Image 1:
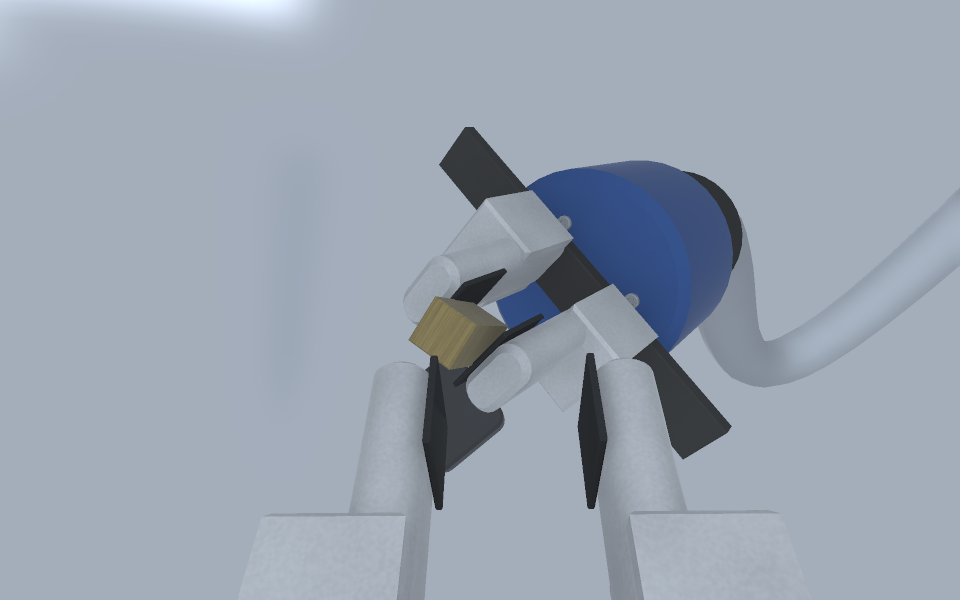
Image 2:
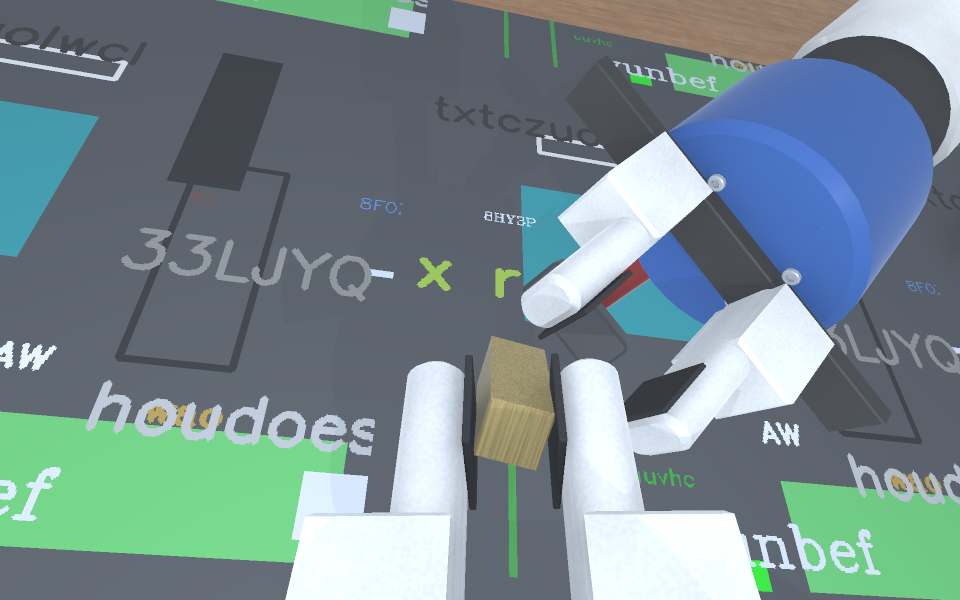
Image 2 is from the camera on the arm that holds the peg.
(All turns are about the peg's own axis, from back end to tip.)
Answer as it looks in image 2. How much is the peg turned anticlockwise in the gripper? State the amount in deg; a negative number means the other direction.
-17

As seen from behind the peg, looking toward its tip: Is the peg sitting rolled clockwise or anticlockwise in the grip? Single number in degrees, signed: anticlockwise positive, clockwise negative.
-17
